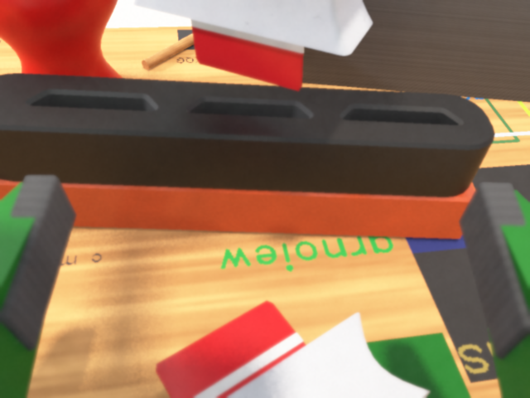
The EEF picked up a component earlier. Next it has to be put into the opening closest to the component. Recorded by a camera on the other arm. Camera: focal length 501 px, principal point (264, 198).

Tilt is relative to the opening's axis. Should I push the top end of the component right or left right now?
Right
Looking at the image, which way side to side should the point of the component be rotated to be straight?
Left
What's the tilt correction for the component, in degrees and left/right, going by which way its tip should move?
5° left
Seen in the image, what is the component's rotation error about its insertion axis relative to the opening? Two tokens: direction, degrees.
clockwise 28
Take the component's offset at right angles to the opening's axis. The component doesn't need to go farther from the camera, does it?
No, it doesn't.
